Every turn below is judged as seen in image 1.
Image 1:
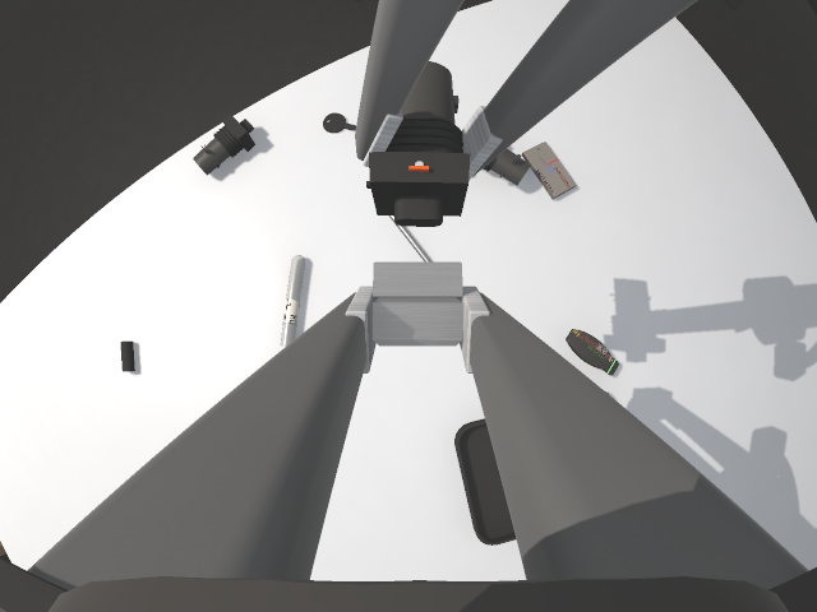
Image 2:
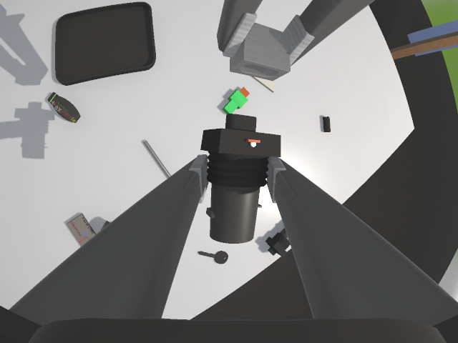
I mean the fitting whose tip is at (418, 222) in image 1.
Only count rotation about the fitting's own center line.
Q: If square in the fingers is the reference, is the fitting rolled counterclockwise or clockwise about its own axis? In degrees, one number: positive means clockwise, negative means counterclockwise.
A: -25
